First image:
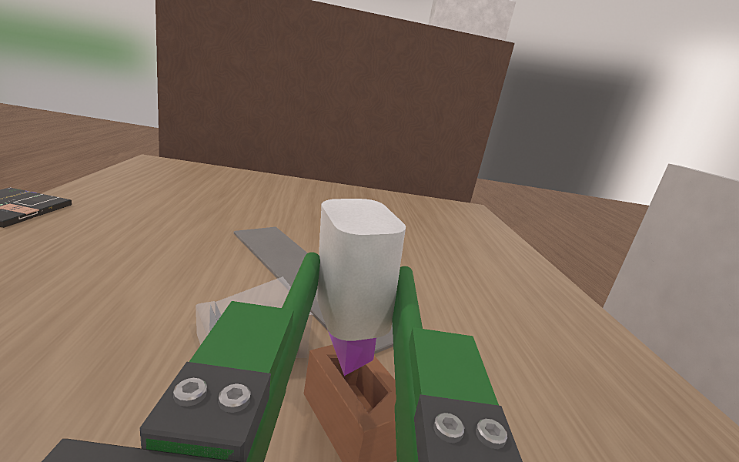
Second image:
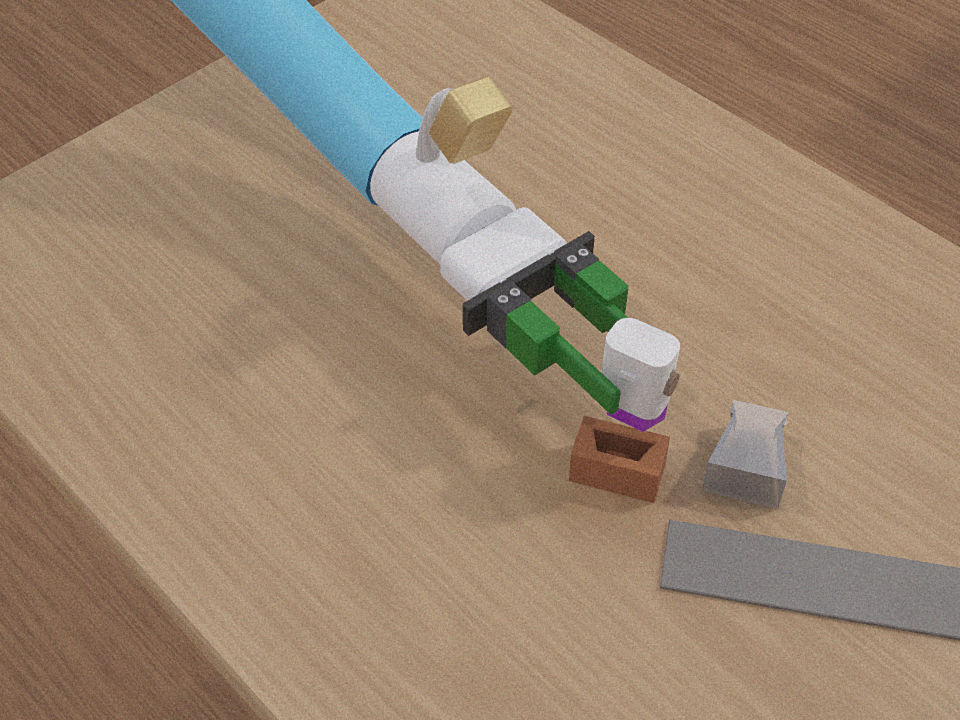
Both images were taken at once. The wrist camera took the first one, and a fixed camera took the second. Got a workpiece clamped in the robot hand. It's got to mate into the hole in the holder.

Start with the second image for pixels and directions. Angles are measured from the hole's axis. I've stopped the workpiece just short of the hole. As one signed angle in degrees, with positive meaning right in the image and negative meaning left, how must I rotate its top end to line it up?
-2°
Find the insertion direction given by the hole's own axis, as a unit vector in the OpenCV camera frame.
[0.02, 0.63, 0.78]
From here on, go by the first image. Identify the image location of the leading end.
(349,345)
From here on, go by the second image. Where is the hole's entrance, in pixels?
(620,445)
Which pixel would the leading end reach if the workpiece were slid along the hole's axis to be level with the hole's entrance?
(628,434)
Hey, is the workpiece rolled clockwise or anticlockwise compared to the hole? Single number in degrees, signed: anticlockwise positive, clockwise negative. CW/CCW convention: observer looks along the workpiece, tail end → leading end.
-14
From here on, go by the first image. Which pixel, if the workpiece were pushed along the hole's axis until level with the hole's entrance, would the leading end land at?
(343,378)
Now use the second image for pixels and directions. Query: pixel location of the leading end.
(630,415)
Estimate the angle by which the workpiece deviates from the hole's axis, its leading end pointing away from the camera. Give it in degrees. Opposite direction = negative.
-4
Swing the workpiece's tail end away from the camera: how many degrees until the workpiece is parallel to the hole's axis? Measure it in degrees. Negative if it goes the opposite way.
-4
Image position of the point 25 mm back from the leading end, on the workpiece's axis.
(635,384)
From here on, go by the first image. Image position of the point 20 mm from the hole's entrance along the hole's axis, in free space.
(369,339)
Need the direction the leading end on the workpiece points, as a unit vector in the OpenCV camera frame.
[-0.10, 0.92, 0.38]
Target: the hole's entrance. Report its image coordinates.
(361,377)
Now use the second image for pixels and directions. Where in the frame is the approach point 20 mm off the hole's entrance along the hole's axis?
(623,423)
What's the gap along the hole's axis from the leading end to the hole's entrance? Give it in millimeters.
17 mm
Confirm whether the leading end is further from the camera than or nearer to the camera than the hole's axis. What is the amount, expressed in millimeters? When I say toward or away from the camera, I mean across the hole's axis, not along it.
Further, 8 mm
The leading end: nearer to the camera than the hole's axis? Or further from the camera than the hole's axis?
Further
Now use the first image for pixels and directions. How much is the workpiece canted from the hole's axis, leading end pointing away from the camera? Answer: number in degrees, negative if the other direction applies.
+2
